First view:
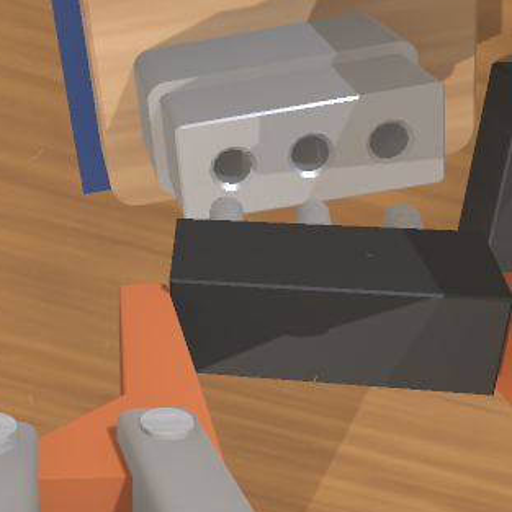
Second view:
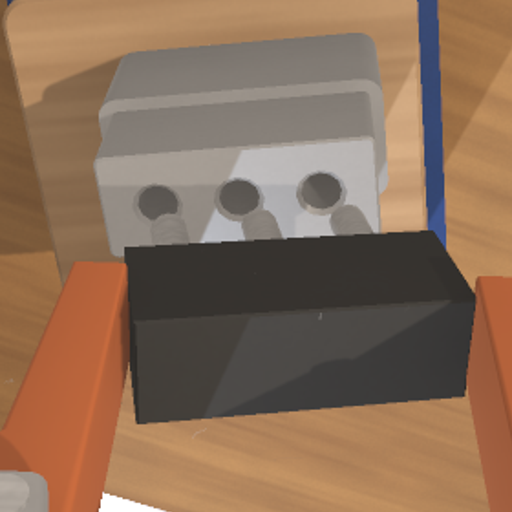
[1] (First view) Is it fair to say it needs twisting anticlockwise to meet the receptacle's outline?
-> Yes

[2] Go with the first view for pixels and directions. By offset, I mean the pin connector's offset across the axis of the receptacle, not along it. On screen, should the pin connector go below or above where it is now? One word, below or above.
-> above

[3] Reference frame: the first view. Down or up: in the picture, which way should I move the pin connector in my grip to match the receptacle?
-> up

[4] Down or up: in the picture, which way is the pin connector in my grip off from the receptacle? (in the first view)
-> down

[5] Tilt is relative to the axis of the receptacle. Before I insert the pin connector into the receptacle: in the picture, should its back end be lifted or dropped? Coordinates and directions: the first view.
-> Lifted

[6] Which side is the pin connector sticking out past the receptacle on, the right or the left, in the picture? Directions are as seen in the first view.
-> left

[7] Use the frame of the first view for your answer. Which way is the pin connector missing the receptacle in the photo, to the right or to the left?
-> It's missing it to the left.

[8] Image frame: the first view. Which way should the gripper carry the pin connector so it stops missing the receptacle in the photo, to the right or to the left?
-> It should carry it to the right.

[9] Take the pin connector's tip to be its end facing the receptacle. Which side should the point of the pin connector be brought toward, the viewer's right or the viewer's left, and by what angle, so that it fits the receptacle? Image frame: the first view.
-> The viewer's left, 11°

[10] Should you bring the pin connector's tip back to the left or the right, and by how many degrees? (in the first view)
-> The left, 11°
